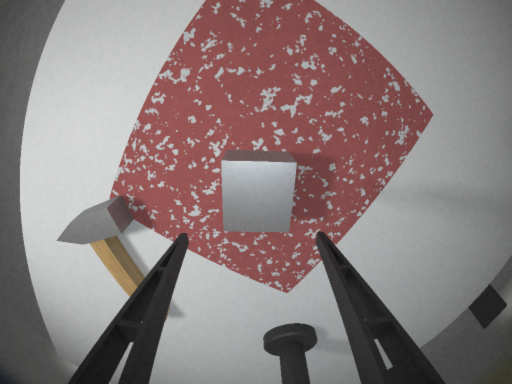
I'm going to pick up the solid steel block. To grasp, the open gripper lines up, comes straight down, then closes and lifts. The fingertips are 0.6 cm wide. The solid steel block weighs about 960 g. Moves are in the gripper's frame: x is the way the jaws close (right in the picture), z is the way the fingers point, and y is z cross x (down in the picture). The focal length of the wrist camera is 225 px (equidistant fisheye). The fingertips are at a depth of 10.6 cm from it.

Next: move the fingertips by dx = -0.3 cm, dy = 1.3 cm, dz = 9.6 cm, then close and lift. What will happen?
A finger hits the solid steel block on the way in.

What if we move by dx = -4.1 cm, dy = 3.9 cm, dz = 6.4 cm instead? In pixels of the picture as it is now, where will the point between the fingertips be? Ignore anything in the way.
(202, 231)

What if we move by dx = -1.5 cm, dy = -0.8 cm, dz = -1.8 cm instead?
(214, 248)

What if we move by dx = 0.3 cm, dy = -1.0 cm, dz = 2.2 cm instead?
(256, 200)

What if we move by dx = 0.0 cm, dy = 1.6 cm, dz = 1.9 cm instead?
(252, 242)
